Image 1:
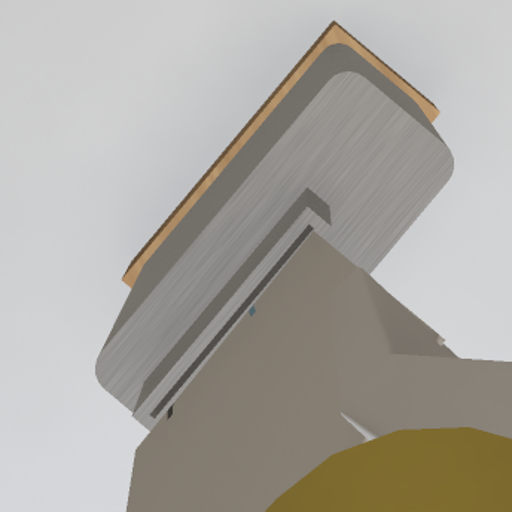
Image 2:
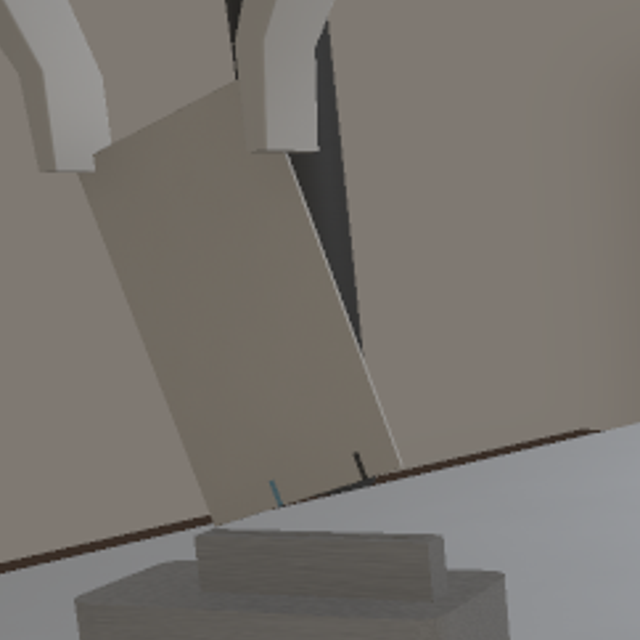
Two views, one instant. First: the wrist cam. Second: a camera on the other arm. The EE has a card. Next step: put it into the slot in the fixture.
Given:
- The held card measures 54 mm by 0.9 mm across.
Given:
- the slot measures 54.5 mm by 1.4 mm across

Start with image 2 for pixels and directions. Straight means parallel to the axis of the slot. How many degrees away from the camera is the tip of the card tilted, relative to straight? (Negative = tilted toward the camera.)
-8°

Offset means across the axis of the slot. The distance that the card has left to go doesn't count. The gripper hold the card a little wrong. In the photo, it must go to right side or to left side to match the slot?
Right side

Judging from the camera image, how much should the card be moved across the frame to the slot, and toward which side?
1.1 mm toward the right

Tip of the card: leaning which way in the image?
Right

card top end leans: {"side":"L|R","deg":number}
{"side":"L","deg":14}
